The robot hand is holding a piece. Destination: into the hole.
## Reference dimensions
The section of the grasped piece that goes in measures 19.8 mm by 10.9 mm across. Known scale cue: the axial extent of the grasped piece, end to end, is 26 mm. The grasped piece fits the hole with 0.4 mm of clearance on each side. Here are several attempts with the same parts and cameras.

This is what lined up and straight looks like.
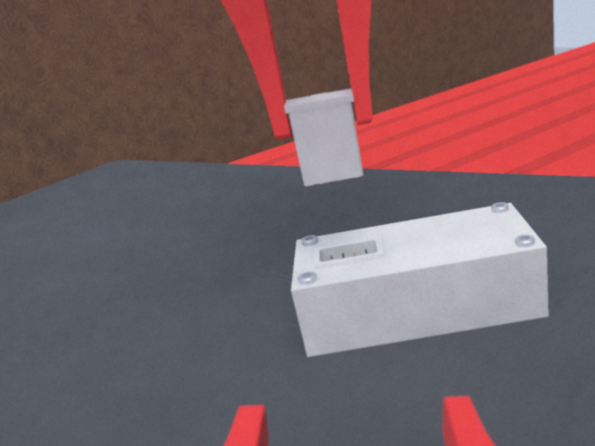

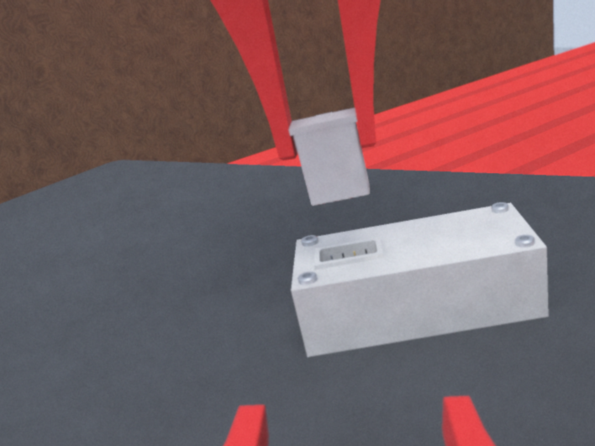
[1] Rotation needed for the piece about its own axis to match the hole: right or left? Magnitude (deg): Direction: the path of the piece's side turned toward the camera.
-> 3° right
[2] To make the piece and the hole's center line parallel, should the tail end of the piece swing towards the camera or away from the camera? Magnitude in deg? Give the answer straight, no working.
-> 0°
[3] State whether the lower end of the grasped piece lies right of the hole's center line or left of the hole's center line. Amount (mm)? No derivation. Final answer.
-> 1.2 mm right
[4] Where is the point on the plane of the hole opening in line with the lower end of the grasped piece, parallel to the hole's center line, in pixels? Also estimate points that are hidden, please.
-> (351, 252)

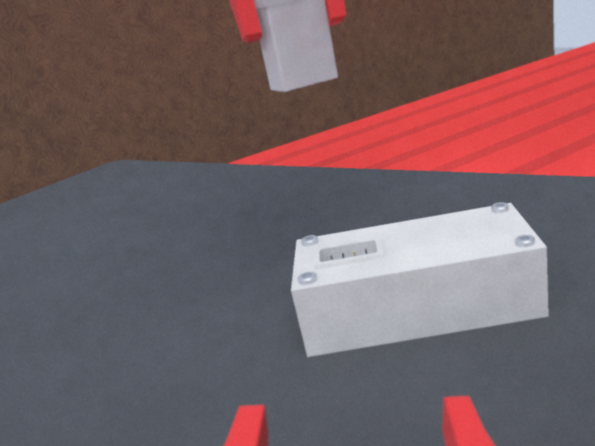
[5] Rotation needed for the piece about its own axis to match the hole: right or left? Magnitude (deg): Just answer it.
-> 30° left
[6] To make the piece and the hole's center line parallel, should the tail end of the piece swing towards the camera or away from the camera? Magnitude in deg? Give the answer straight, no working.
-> 0°
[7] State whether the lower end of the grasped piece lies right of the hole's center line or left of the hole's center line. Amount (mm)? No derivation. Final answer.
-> 3.6 mm left
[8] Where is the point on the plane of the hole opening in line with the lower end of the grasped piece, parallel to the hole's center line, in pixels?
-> (337, 247)

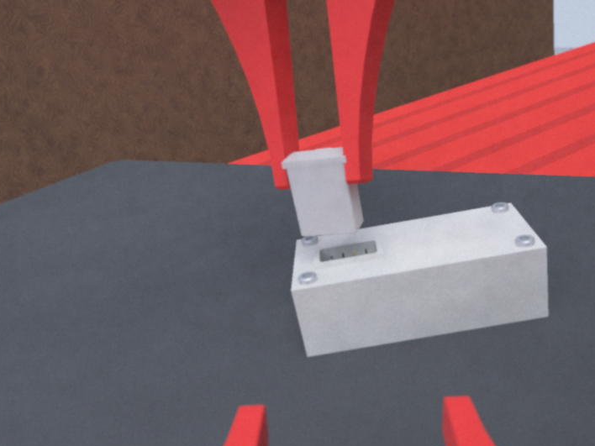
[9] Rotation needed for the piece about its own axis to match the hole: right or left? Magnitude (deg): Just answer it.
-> 16° right
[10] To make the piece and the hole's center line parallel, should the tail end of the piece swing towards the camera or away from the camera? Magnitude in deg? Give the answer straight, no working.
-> 0°
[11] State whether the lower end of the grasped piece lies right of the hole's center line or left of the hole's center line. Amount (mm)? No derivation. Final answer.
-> 3.7 mm left
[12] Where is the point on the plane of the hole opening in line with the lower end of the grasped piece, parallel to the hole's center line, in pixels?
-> (338, 257)

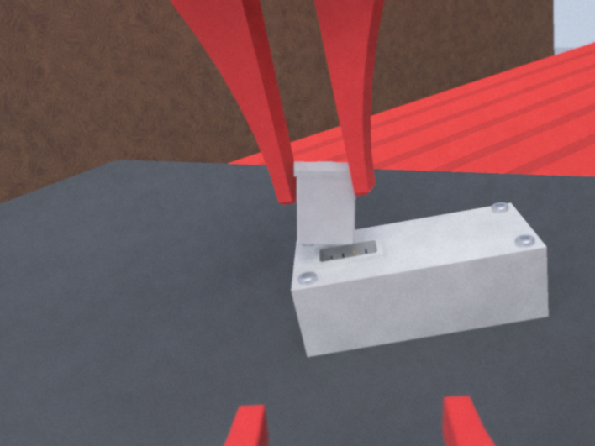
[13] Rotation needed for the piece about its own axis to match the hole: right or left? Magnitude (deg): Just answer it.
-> 2° left
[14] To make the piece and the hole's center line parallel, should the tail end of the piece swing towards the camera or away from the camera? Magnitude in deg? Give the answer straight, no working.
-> 0°
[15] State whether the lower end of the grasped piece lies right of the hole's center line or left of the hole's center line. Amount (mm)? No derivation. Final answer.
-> 7.0 mm left
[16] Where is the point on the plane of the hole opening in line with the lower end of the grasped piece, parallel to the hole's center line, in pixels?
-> (328, 252)

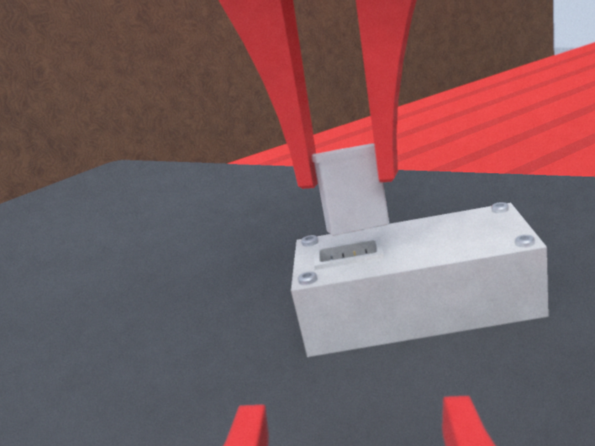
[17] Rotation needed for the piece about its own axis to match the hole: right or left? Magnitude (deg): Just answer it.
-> 12° left
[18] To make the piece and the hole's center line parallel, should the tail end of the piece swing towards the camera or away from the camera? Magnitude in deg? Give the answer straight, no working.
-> 10° towards
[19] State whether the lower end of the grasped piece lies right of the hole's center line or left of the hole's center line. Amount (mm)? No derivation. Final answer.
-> 4.8 mm right
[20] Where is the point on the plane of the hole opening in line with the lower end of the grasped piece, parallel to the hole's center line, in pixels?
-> (362, 256)

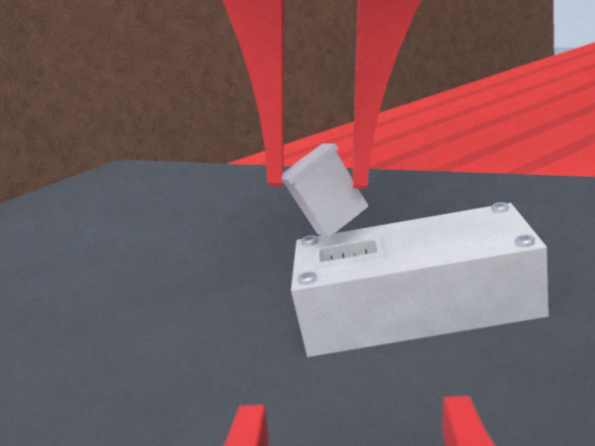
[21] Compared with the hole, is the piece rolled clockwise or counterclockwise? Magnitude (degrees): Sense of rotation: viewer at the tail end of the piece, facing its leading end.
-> 27° counterclockwise
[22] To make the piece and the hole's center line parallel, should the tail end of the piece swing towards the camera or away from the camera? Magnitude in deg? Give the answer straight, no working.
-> 1° away
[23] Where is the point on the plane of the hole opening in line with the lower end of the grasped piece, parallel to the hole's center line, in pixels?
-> (345, 236)

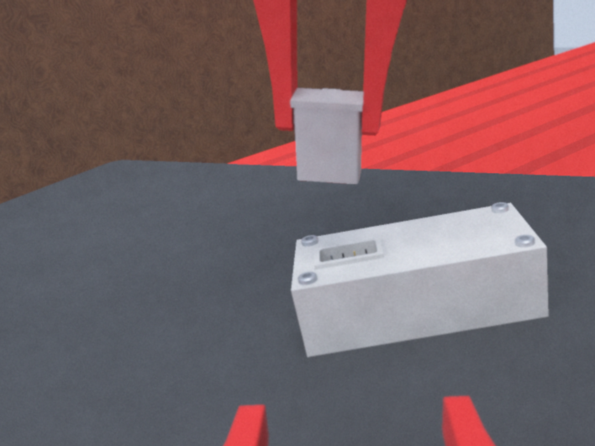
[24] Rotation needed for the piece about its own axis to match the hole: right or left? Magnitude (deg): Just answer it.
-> 9° right
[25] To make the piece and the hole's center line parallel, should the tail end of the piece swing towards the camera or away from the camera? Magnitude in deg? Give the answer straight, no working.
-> 10° away
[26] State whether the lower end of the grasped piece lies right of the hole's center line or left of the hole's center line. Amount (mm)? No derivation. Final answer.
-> 1.2 mm left
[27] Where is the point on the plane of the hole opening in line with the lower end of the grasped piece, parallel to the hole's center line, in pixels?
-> (345, 256)
